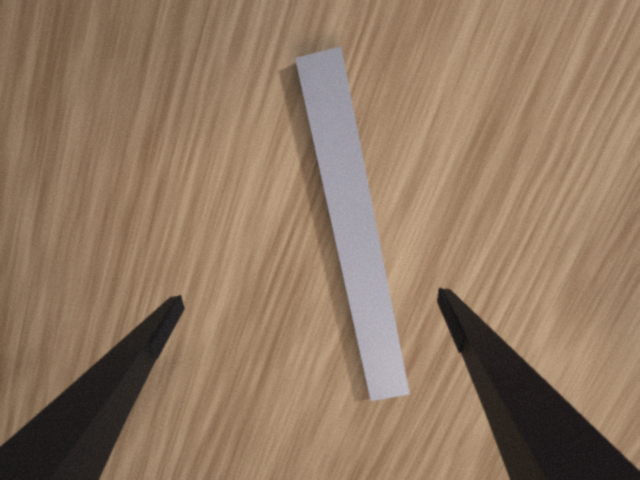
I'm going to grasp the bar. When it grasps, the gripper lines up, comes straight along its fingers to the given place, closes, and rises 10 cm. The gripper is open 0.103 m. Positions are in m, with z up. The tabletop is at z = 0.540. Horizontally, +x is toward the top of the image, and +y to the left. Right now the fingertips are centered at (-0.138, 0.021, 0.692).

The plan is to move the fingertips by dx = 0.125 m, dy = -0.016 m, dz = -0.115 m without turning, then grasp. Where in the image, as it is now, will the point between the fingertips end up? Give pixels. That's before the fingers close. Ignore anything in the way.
(343, 46)

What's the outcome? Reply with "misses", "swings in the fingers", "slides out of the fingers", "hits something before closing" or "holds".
misses

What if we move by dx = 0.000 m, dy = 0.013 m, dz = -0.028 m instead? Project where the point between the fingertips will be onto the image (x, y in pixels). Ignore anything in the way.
(284, 276)

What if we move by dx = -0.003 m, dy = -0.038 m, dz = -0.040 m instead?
(387, 276)

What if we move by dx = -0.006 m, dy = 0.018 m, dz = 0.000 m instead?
(264, 311)

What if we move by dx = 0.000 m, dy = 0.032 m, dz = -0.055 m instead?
(256, 261)
